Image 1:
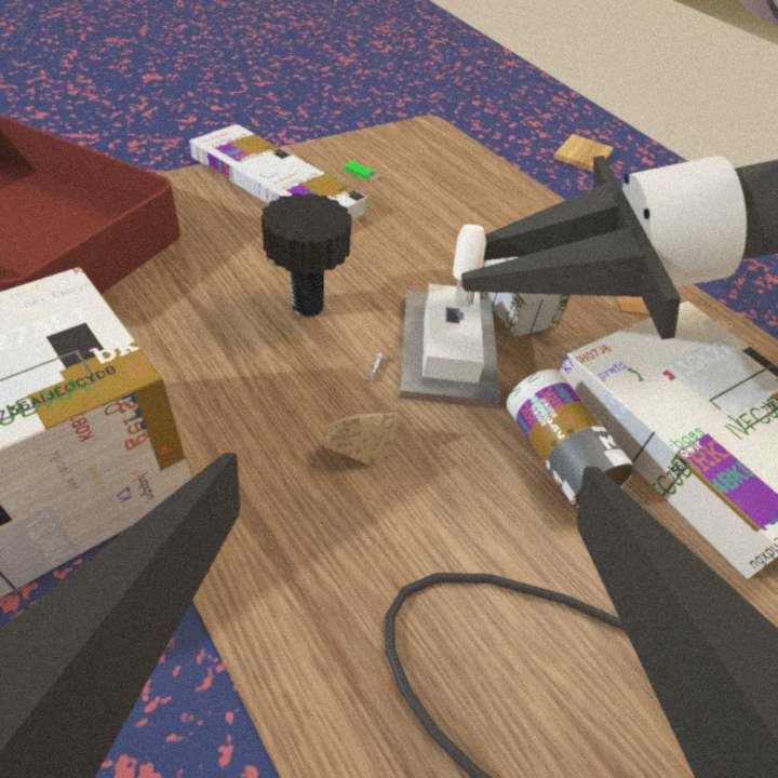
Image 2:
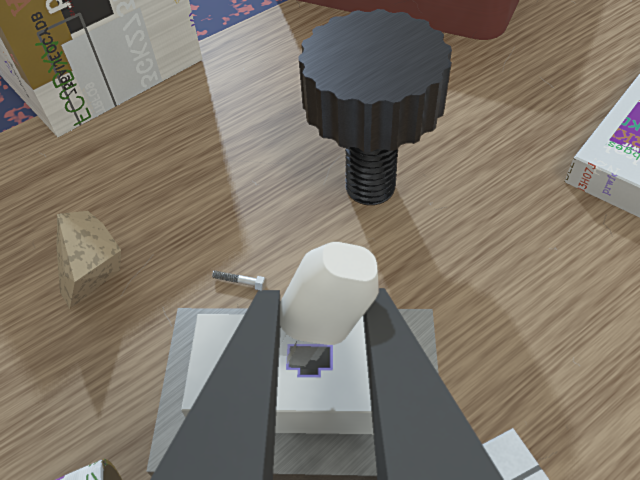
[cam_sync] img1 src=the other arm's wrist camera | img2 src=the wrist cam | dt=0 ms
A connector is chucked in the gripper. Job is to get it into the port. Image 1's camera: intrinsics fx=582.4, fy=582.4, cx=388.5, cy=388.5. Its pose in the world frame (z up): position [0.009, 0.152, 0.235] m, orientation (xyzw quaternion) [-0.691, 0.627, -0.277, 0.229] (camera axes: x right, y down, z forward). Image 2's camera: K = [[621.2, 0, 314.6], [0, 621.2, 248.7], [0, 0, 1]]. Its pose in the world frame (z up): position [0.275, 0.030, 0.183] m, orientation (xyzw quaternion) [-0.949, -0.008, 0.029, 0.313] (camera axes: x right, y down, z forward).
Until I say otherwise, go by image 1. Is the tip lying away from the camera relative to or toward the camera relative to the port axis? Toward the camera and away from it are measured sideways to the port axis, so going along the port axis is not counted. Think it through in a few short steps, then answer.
Image 1: tip at (461, 303), port at (452, 315)
Image 2: tip at (296, 346), port at (309, 357)
Let g be the gap along the axis, d the offset away from image 1's camera, and s the offset to the right in image 1
s ≈ 3.3 mm
In image 1 it looks 7.3 mm out along the axis: 0.77 g + 0.64 d = 7.3
In image 2 it looks -3.3 mm across the axis (right is positive): 0.95 d - 0.31 s = -3.3
Solving: g = 11.5 mm, d = -2.4 mm
So: toward
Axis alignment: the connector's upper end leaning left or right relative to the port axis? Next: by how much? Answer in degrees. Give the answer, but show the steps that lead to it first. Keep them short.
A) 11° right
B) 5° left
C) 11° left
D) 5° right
Tip at (461, 303)
30 mm back along its center line: (470, 248)
If it were straight, that would be at (473, 257)
The difference has a component of 4.7 px left
At about 1.95 px/mm, that's 4.7 / 1.95 = 2.4 mm
Its upper end leans asin(2.4 / 30) = 5° that way, so its tip points right
So: B
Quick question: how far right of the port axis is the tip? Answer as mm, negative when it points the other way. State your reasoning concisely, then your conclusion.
Tip at (461, 303), port at (452, 315)
Gap along the axis ≈ 11.6 mm
Pushed straight in, it lands at (458, 319)
Its miss has a component of 5.9 px right
Scale that way ≈ 1.78 px/mm
Offset = 5.9 / 1.78 = 3.3 mm
So: 3.3
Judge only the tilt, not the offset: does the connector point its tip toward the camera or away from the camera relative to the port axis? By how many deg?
20° toward
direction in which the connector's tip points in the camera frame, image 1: [-0.09, 0.89, 0.45]
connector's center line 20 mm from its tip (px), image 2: (319, 309)
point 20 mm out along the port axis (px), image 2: (305, 321)
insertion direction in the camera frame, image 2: [0.05, 0.60, 0.80]
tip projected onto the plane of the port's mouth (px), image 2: (299, 366)
